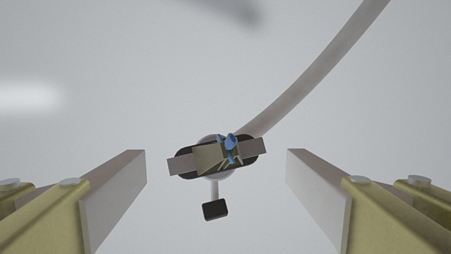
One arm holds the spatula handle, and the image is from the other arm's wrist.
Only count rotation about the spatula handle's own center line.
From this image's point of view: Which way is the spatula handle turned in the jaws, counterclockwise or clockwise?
Counterclockwise
